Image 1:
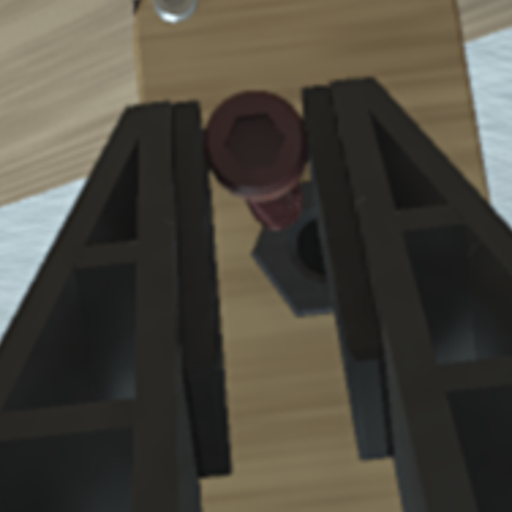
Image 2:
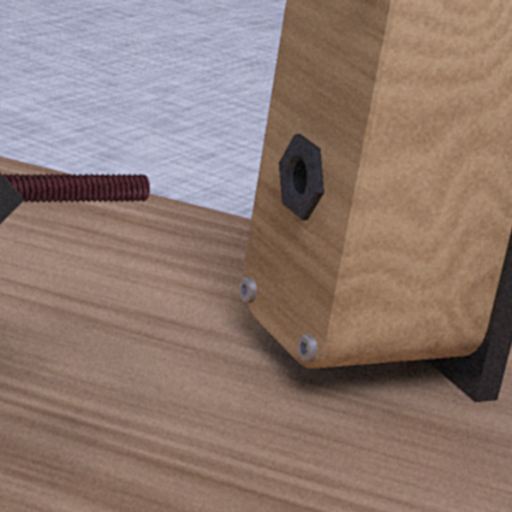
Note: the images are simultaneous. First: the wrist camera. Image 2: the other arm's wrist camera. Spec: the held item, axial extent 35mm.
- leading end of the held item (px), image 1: (276, 203)
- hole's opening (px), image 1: (325, 244)
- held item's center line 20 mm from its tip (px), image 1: (265, 170)
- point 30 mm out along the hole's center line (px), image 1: (330, 199)
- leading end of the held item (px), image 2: (144, 187)
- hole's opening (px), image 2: (296, 177)
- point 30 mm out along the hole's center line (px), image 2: (150, 179)
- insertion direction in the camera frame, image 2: [0.90, -0.06, 0.44]
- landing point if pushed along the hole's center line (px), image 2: (309, 185)
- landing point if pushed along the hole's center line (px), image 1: (280, 252)
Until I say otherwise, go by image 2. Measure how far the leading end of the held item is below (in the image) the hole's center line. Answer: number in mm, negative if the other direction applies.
1.5
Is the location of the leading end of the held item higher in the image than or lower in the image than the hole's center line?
lower
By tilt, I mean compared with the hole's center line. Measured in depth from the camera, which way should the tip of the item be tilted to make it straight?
Toward the camera
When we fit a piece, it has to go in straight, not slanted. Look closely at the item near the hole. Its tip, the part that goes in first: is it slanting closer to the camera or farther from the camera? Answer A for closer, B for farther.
B
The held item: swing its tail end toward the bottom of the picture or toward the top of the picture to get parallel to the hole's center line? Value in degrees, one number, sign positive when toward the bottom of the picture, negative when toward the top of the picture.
0.7
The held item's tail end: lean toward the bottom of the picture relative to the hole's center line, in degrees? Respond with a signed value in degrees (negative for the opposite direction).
-0.7
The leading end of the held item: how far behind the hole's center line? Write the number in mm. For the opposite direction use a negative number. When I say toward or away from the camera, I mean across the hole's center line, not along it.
-4.8
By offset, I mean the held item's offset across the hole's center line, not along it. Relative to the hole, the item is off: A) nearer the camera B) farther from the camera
A
